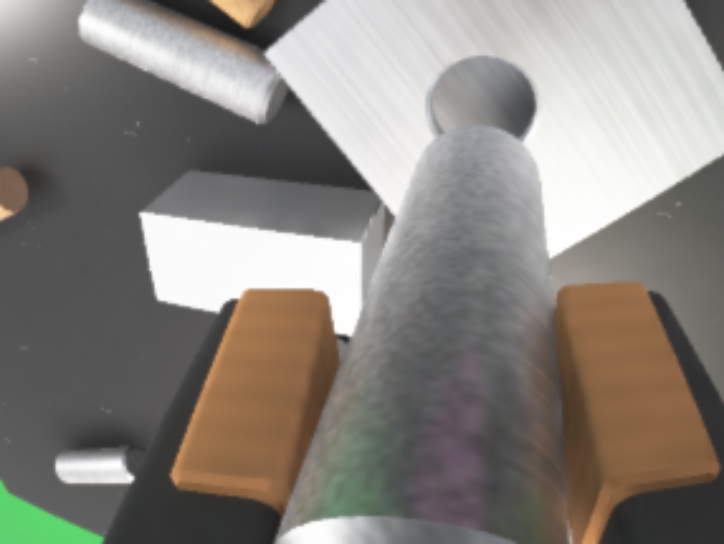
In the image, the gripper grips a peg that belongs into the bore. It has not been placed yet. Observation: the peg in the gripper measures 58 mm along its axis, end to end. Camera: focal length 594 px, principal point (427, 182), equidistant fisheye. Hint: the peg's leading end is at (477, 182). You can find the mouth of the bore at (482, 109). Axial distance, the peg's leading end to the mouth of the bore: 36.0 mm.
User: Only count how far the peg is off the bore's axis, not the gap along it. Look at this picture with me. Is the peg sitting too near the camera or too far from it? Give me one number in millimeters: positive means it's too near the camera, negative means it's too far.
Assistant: +1.1 mm
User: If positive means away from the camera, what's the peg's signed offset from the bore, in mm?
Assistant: -1.1 mm
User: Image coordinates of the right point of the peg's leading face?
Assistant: (530, 189)
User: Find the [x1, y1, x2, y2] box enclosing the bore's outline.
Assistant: [429, 56, 536, 159]
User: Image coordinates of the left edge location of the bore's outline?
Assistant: (429, 102)
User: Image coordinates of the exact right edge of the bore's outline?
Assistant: (536, 117)
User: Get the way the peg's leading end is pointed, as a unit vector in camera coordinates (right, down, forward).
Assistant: [0.13, -0.41, 0.91]
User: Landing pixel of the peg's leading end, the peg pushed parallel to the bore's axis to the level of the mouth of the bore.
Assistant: (487, 104)
